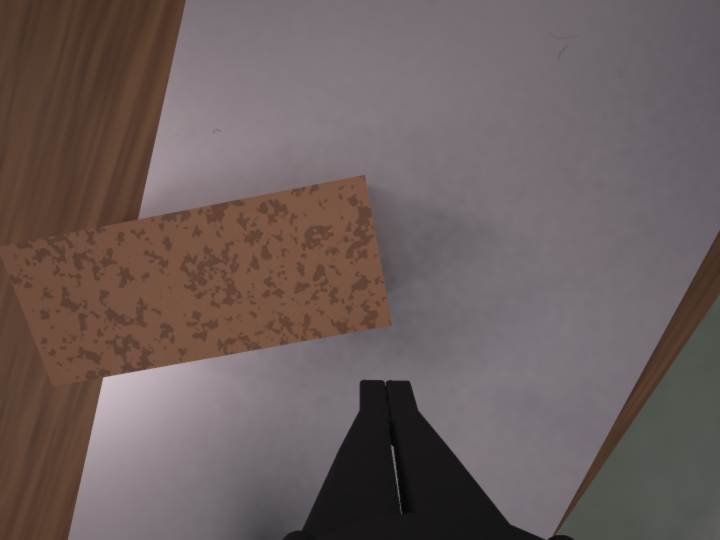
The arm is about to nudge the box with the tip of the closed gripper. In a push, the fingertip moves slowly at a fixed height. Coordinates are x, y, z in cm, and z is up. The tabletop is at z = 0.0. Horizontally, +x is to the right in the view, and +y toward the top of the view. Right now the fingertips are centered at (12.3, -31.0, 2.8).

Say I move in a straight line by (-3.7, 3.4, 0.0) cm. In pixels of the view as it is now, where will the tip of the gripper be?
(275, 298)

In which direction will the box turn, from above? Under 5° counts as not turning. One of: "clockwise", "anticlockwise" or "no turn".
anticlockwise

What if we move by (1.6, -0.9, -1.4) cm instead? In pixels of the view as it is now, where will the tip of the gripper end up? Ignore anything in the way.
(421, 392)

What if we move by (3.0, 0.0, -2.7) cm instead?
(448, 356)

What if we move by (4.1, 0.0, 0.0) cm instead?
(500, 391)

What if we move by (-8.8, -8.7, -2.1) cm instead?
(191, 535)

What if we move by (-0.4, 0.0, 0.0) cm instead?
(372, 390)

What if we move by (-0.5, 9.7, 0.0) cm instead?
(371, 96)
